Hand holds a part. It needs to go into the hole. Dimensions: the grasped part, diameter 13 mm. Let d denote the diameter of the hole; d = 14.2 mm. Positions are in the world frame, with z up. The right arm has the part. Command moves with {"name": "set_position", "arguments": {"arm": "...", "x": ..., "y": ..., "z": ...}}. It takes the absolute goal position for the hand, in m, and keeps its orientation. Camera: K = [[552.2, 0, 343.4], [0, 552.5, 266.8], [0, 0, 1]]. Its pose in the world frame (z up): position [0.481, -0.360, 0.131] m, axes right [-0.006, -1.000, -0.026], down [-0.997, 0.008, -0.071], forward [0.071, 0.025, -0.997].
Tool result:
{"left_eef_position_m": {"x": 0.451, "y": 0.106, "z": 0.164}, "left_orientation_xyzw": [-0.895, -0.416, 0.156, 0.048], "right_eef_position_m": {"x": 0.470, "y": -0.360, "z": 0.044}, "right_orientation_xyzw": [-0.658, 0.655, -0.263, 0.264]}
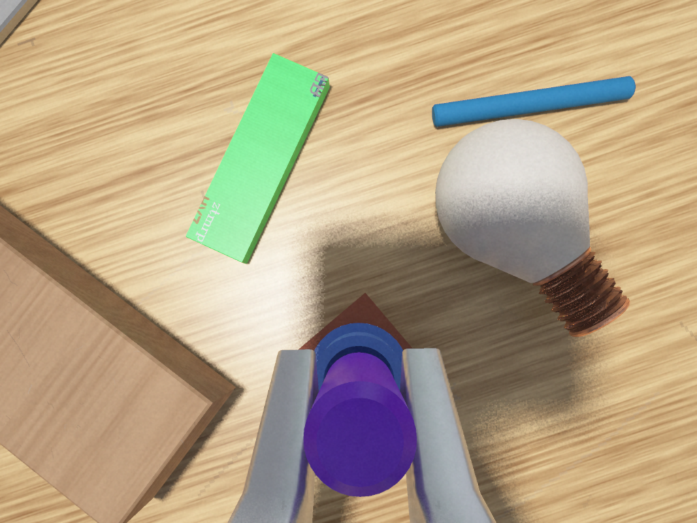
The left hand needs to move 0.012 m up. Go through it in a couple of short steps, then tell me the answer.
Now at {"x": 0.451, "y": 0.106, "z": 0.164}
Move by {"x": 0.000, "y": 0.000, "z": 0.012}
x: 0.451 + 0.000 = 0.451
y: 0.106 + 0.000 = 0.106
z: 0.164 + 0.012 = 0.176
So: {"name": "set_position", "arguments": {"arm": "left", "x": 0.451, "y": 0.106, "z": 0.176}}
